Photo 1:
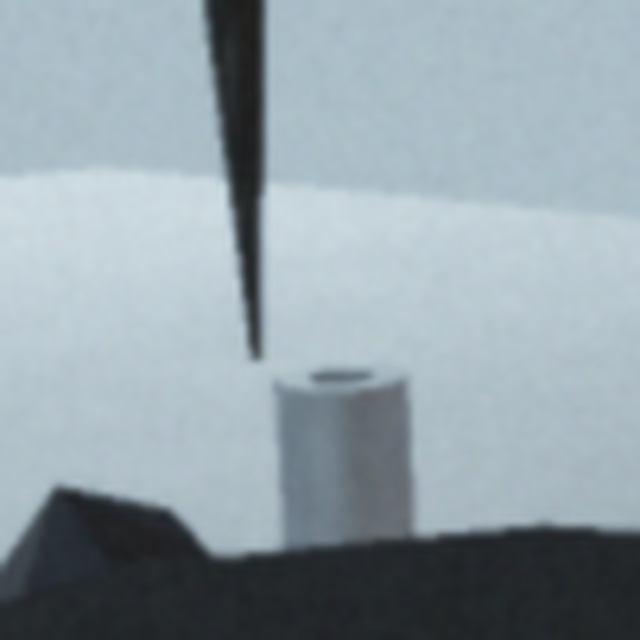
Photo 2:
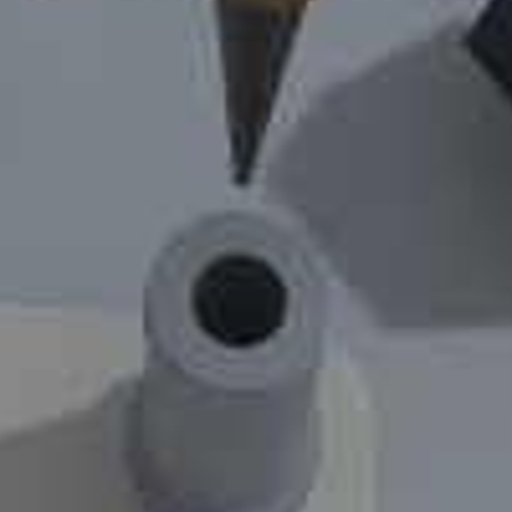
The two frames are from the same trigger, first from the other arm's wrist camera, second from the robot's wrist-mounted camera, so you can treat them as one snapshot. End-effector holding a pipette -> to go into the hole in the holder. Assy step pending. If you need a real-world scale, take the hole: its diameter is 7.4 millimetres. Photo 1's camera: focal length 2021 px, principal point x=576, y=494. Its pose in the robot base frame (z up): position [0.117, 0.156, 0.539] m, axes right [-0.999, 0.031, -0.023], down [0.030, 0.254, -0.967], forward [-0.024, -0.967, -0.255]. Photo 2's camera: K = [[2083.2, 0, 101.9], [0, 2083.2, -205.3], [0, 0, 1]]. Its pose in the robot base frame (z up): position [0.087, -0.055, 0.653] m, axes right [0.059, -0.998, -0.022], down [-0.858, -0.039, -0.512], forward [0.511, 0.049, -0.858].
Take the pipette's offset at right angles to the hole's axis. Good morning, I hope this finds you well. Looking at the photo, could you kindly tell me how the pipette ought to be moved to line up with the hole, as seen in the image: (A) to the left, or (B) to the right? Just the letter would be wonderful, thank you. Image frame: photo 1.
B
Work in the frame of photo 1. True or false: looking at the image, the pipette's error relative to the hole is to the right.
False
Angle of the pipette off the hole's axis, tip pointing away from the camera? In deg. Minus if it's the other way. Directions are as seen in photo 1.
0
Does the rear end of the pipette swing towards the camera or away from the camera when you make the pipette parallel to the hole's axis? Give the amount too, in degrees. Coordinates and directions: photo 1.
0 deg
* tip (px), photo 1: x=257, y=361
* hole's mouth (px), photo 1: x=341, y=376
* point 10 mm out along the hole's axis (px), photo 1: x=336, y=284
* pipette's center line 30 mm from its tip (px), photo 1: x=238, y=77
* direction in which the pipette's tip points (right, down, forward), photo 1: [0.02, 0.97, 0.26]
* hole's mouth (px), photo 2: x=239, y=299
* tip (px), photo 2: x=242, y=179
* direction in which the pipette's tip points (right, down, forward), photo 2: [0.02, 0.51, 0.86]
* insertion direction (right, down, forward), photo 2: [0.02, 0.51, 0.86]
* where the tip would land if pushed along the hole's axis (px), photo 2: x=241, y=188
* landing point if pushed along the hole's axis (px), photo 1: x=258, y=378
